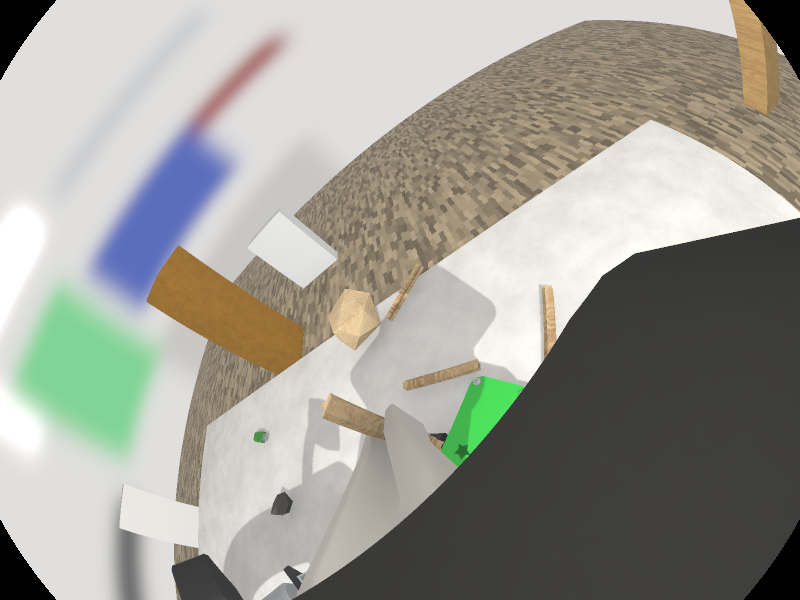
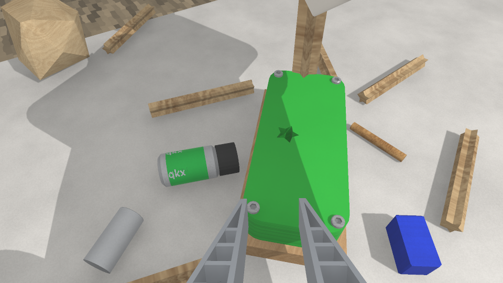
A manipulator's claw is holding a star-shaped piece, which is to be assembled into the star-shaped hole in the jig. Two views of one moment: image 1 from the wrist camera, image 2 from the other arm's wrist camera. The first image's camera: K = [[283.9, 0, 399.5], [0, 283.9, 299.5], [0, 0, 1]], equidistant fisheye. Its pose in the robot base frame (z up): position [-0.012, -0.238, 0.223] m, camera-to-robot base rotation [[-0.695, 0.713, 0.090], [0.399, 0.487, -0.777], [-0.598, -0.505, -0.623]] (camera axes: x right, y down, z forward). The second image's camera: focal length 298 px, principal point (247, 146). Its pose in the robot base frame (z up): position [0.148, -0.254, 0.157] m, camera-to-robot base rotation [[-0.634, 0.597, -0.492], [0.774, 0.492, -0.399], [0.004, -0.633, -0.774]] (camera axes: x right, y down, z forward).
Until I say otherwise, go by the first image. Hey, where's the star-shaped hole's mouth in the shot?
(462, 451)
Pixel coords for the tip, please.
(436, 446)
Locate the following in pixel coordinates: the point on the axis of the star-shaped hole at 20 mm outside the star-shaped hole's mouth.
(449, 448)
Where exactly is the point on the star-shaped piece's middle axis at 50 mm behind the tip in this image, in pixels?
(379, 426)
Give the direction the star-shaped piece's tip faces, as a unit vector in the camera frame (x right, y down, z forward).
[0.61, 0.55, 0.58]
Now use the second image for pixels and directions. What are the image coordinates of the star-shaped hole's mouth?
(287, 133)
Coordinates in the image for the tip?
(304, 71)
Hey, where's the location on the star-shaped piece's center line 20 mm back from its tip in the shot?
(310, 27)
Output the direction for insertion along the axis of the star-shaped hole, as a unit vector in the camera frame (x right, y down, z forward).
[0.00, 0.63, 0.77]
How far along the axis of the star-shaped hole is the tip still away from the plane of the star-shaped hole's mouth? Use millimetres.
42 mm
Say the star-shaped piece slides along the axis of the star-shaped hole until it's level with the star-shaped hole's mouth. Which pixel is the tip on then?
(293, 133)
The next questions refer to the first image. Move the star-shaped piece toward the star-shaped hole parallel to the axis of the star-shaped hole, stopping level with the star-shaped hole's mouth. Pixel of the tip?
(466, 452)
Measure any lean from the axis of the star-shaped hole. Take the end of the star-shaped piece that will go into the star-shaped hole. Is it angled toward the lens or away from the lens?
Toward the lens
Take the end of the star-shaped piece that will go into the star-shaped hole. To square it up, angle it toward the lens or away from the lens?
Away from the lens
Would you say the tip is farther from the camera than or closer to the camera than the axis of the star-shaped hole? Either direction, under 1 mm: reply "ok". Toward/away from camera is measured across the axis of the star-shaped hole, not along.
closer
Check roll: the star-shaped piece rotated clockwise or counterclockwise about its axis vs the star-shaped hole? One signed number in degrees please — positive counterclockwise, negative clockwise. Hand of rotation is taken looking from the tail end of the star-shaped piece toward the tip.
-20
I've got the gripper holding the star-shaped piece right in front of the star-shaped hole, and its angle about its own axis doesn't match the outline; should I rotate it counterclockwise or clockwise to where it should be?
Rotate it 20° counterclockwise.
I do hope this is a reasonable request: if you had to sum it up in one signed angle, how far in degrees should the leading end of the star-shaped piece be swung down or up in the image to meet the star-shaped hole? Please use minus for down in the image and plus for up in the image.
+3°
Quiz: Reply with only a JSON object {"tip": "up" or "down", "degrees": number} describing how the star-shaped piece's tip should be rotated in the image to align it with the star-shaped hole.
{"tip": "up", "degrees": 3}
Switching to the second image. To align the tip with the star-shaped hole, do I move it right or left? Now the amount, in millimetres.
left, 3 mm
